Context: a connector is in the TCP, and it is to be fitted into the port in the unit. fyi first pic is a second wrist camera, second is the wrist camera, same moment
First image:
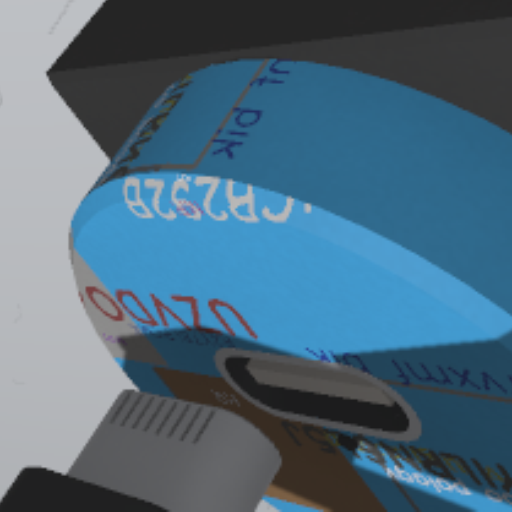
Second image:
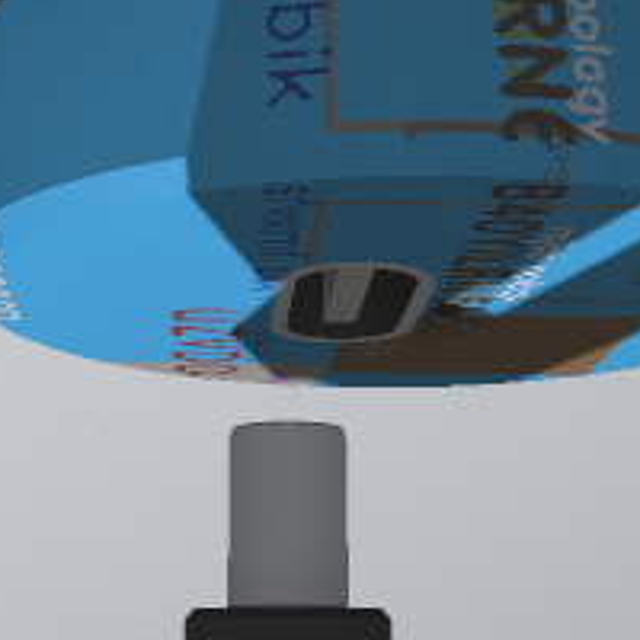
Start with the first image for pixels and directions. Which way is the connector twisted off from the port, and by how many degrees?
Counterclockwise, 3°

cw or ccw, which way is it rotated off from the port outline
ccw

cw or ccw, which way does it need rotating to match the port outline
cw

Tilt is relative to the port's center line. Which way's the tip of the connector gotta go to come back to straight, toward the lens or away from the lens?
Away

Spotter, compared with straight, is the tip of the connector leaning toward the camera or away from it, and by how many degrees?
Toward the camera, 2°

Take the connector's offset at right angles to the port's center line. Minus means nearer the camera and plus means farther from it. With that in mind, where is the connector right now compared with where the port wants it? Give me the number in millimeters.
+2.4 mm

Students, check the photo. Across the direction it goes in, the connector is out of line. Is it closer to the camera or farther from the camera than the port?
Farther

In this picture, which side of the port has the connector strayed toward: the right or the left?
It has strayed toward the left.
